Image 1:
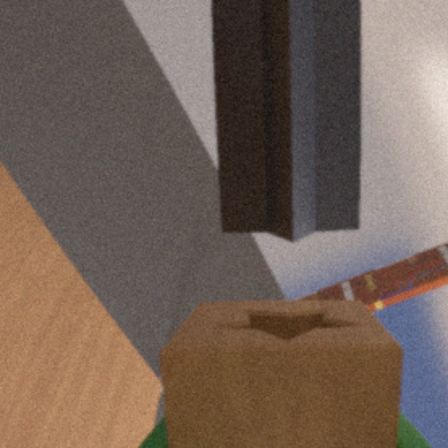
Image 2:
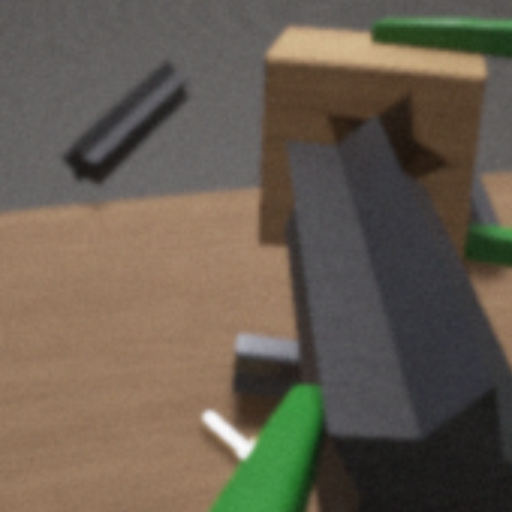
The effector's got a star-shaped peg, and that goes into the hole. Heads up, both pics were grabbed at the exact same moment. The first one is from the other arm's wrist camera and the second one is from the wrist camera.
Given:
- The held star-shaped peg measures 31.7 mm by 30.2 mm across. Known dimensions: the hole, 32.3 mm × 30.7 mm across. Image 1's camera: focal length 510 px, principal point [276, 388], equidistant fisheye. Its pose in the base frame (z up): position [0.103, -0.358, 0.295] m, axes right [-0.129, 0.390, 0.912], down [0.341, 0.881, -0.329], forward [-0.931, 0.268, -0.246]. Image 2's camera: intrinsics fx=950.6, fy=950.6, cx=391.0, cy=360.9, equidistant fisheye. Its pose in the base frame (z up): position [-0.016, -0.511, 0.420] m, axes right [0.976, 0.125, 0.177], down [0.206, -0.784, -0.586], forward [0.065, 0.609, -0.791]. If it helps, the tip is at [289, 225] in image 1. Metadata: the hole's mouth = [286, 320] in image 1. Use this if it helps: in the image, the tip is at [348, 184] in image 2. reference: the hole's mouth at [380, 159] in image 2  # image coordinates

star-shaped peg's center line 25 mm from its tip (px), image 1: [288, 121]
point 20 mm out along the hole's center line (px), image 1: [285, 235]
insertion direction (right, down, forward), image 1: [0.02, 0.94, 0.34]
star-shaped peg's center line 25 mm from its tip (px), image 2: [361, 230]
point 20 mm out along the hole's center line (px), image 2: [374, 188]
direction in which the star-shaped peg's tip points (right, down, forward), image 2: [-0.14, -0.52, 0.84]
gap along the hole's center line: 2.22 cm
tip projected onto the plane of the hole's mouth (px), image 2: [356, 152]
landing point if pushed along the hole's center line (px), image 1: [291, 315]

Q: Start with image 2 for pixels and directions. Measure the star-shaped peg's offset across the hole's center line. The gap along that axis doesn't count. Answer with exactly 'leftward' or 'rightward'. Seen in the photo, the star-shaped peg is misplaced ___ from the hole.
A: leftward

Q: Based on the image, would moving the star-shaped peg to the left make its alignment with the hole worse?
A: Yes

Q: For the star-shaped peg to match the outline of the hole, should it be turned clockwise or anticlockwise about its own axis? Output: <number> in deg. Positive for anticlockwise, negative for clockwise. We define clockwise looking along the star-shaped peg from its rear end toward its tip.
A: -1.3

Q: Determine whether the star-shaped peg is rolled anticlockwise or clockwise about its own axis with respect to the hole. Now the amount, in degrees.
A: anticlockwise, 1.3°

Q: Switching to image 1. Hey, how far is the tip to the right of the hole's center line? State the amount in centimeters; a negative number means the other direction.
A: 0.11

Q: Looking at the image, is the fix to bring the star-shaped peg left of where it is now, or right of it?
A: The fix is to bring it left.
